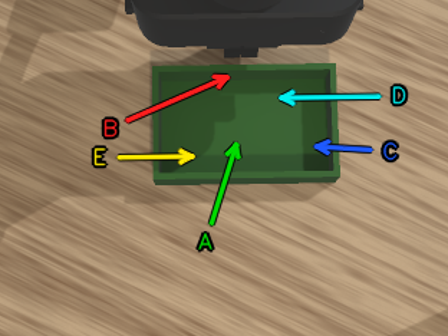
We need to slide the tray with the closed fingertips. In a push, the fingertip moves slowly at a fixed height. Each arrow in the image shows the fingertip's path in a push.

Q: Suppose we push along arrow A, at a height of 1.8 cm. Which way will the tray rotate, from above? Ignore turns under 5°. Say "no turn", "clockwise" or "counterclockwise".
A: no turn
